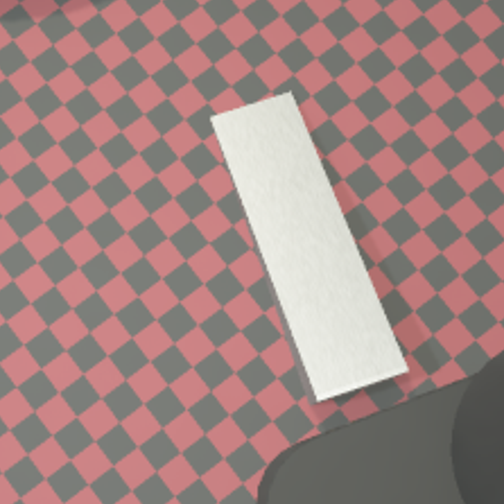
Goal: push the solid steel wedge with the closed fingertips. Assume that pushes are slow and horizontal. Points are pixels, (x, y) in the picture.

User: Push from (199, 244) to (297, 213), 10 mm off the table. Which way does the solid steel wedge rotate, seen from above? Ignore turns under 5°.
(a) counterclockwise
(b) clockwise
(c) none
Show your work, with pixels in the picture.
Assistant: In the picture, it goes mostly right.
The center of mass is at (315, 279).
The push's line passes above the center of mass.
Pushing right, above the center of mass, turns it clockwise.
Answer: b
